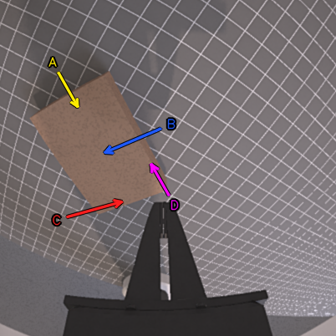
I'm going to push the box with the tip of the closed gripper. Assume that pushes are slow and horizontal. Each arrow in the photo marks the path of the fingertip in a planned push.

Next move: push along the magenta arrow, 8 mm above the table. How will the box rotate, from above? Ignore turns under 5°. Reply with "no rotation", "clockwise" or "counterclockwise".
counterclockwise
